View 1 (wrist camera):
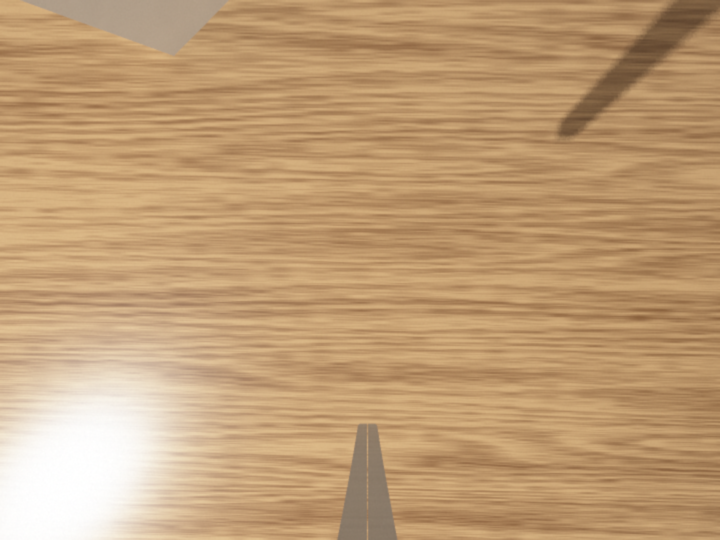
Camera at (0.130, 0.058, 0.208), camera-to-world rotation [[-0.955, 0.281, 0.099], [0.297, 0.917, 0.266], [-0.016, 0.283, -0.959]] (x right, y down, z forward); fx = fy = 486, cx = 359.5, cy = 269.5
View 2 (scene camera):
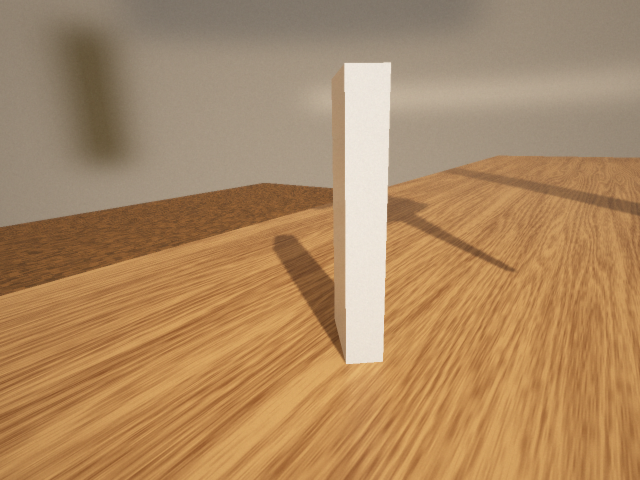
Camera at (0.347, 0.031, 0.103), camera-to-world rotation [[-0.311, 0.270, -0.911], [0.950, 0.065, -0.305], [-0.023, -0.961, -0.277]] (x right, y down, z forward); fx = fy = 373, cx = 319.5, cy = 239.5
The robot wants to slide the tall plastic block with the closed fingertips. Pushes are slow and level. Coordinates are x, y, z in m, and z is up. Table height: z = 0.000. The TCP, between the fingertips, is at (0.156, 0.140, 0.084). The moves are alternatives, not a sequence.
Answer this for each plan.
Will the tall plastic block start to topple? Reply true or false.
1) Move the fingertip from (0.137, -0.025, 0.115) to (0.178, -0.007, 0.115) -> true
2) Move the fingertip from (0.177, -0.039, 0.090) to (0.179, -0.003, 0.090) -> true
